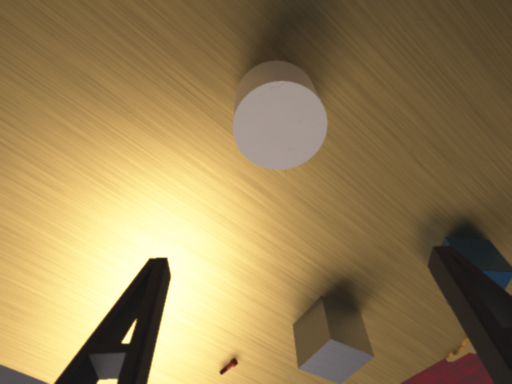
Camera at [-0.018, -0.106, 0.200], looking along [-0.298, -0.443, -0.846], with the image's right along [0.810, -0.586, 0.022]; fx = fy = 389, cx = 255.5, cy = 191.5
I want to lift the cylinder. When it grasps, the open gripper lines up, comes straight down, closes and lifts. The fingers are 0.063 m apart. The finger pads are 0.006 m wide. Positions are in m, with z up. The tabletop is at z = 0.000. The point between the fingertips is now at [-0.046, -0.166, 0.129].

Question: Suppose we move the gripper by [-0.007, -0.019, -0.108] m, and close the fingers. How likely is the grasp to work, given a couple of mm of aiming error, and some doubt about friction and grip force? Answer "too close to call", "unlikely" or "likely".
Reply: too close to call
